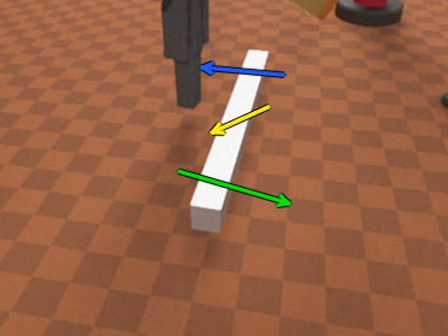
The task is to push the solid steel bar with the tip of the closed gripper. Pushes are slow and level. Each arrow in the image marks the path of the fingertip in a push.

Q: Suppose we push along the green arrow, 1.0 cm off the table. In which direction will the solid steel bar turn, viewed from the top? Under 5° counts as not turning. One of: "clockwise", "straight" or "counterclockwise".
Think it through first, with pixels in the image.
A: The push goes from (179, 171) to (288, 203).
In the image, it goes mostly right.
The center of mass is at (238, 120).
The push's line passes below the center of mass.
Pushing right, below the center of mass, turns it counterclockwise.
Answer: counterclockwise
